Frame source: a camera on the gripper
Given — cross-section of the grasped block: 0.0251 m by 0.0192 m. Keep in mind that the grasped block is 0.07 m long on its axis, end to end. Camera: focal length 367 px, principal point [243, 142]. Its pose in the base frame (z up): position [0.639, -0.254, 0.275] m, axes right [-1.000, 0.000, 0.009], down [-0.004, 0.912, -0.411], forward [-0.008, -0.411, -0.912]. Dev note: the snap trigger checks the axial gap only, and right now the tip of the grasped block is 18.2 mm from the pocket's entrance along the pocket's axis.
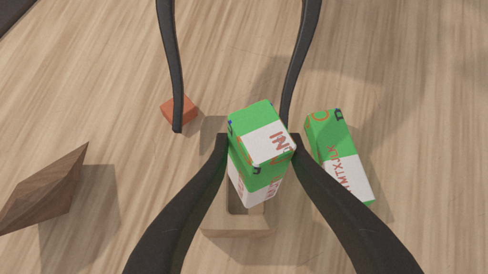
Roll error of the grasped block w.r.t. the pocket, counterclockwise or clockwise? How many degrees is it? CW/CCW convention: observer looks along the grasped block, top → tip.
Counterclockwise, 27°
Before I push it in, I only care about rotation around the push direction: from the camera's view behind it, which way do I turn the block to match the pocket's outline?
Clockwise
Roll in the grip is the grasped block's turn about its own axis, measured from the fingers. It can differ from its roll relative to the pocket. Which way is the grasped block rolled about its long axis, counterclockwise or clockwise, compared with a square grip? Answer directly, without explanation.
Counterclockwise
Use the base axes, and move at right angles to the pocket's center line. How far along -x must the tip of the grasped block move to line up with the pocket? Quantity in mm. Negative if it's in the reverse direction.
-3
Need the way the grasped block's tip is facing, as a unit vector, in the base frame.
[0.03, -0.02, -1.00]
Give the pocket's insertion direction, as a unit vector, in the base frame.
[0.00, 0.00, -1.00]
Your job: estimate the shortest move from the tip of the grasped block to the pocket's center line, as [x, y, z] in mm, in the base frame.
[2.7, -0.1, 0.0]
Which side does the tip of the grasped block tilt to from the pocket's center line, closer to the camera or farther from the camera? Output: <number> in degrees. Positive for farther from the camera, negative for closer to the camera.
1
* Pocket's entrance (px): [245, 191]
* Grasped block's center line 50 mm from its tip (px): [257, 150]
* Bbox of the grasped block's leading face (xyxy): [228, 159, 274, 208]
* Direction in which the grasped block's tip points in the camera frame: [-0.04, 0.40, 0.92]
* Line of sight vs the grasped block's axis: 17°
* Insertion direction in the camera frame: [-0.01, 0.41, 0.91]
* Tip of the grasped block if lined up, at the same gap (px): [246, 182]
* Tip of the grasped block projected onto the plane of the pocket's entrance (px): [250, 192]
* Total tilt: 2°
